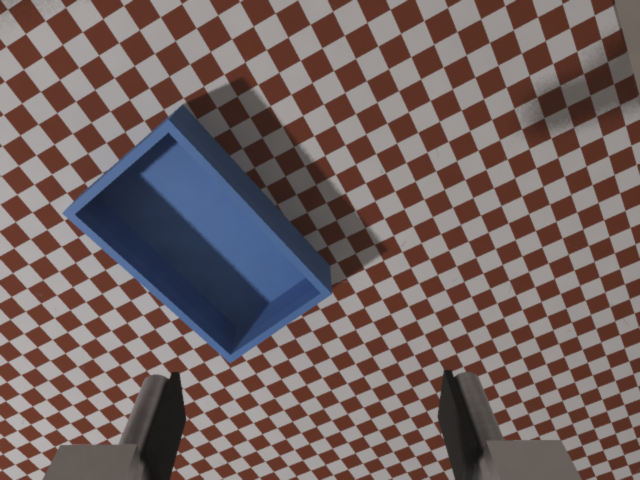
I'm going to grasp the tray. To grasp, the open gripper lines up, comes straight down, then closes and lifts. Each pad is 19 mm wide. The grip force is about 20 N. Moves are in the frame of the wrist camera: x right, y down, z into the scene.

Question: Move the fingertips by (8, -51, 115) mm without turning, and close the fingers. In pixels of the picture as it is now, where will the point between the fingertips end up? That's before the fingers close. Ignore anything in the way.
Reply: (329, 232)

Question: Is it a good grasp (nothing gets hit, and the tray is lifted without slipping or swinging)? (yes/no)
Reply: yes
